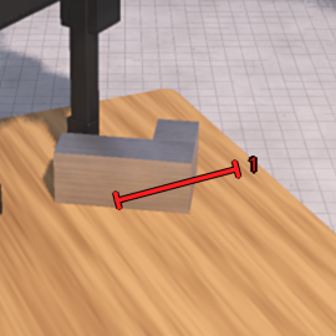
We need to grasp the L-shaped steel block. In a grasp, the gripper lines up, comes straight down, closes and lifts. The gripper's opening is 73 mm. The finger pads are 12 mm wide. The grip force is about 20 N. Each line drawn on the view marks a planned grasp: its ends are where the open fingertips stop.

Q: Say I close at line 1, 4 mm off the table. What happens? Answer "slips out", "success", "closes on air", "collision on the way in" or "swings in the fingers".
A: collision on the way in
